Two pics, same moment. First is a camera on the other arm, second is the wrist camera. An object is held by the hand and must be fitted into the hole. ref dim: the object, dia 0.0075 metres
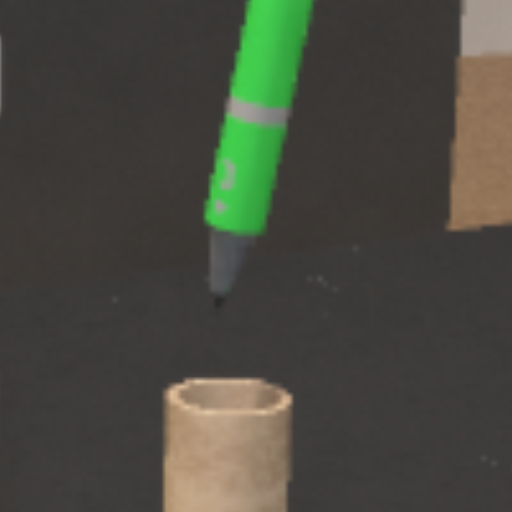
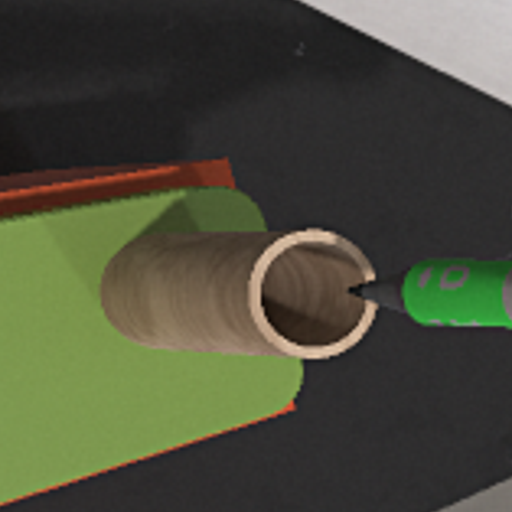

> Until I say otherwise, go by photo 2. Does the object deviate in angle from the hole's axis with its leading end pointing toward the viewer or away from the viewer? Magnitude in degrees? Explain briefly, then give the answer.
If it were straight, the object would be seen about 32° from end-on
It's seen about 42° from end-on
Its back end leans 42 - 32 = 10° away from the viewer, so its leading end points toward the viewer
Final answer: toward, 10°

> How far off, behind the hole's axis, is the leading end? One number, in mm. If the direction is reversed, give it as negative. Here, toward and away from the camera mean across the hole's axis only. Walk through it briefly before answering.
Photo 2: leading end at x=349, y=290, hole at x=315, y=294
Photo 1: leading end at x=215, y=313, hole at x=228, y=396
Let g be the gap along the axis, d the offset away from photo 2's camera, and s the offset downward in photo 2
s ≈ -0.5 mm
In photo 2 it looks 3.4 mm out along the axis: 0.51 g + 0.86 d = 3.4
In photo 1 it looks 10.4 mm out along the axis: 0.95 g - 0.08 d - 0.29 s = 10.4
Solving: g = 10.6 mm, d = -2.3 mm
Final answer: -2.3

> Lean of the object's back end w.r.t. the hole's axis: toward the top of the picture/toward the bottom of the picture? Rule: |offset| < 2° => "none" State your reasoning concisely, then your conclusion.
Leading end at x=349, y=290
20 mm back along its center line: x=485, y=293
If it were straight, that would be at x=459, y=292
The difference has a component of 0.1 px toward the bottom of the picture
At about 8.93 px/mm, that's 0.1 / 8.93 = 0.0 mm
Its back end leans asin(0.0 / 20) = 0° that way
Final answer: none
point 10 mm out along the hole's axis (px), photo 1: x=231, y=320
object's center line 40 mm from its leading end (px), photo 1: x=280, y=4
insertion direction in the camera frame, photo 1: [-0.01, 0.97, 0.23]
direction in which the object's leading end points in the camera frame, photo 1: [-0.17, 0.94, 0.29]
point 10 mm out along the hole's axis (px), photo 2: x=365, y=295
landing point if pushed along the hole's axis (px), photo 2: x=296, y=289
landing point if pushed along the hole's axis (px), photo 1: x=212, y=393
